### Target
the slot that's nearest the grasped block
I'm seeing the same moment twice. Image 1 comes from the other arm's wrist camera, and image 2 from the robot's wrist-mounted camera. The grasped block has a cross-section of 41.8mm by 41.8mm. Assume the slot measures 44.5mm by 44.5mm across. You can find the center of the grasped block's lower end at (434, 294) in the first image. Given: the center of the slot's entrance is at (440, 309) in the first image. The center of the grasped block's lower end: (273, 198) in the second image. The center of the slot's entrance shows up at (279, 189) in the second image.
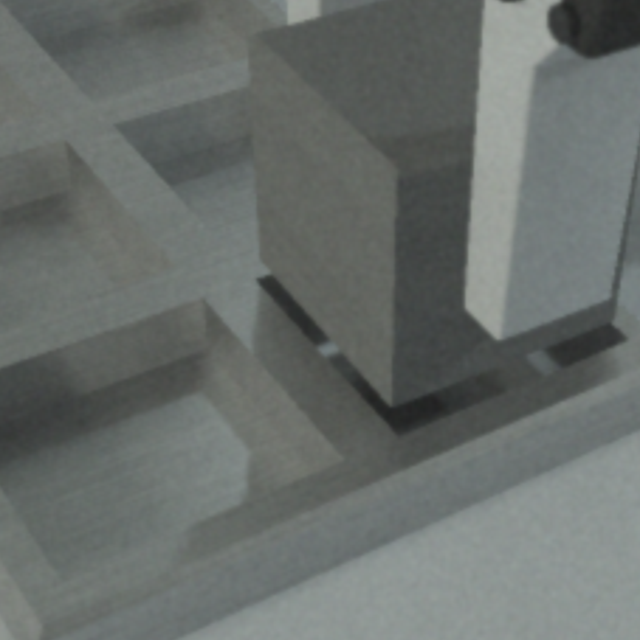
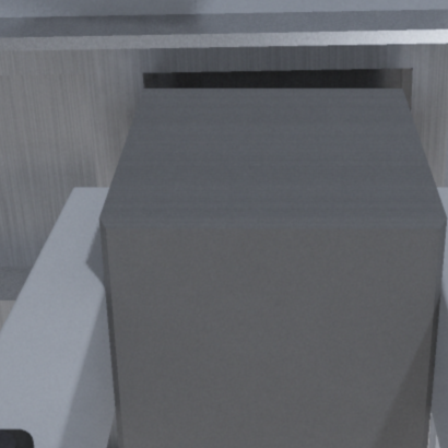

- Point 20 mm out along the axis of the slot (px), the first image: (445, 207)
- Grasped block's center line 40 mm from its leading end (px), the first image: (444, 75)
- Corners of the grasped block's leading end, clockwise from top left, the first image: (267, 265), (470, 198), (605, 324), (393, 406)
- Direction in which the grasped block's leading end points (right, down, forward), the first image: [-0.06, 0.69, 0.72]
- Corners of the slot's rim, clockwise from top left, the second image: (142, 72), (412, 67), (403, 293), (160, 297)
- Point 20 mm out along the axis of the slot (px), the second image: (280, 253)
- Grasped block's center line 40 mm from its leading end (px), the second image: (273, 353)
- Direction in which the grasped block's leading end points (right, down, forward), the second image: [0.00, -0.38, 0.93]
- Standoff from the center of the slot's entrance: 0.2 cm
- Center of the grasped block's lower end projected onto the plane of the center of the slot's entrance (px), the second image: (273, 191)
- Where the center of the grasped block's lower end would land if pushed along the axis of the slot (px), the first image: (434, 306)
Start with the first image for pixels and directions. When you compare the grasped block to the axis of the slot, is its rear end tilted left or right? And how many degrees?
0°
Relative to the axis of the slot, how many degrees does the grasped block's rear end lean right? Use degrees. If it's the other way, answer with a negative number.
0
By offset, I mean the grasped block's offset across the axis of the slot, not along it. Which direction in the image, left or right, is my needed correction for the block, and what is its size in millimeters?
Right, 1 mm
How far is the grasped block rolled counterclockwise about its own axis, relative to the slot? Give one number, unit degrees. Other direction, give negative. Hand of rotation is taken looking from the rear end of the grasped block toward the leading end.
-1
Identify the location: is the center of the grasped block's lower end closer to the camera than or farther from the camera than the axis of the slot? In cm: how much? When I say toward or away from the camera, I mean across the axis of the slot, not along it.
Farther, 0.1 cm
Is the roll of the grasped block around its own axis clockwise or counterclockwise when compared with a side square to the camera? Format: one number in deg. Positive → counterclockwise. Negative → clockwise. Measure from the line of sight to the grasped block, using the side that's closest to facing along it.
34
